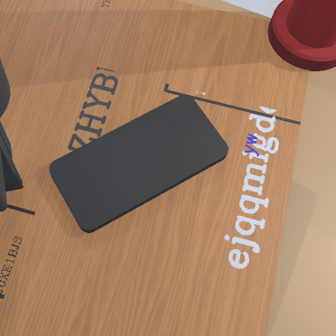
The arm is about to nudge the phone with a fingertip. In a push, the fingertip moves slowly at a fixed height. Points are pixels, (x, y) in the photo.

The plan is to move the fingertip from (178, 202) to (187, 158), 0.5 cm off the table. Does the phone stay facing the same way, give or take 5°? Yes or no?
No

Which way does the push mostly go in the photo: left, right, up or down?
up
